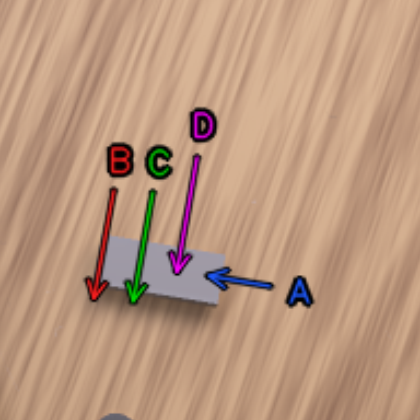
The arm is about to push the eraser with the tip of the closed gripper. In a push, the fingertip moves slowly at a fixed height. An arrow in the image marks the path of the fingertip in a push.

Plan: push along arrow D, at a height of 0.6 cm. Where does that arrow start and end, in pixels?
From (197, 156) to (177, 271)

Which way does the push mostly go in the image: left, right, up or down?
down

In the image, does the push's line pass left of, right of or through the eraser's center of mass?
Right of it

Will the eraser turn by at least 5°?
Yes
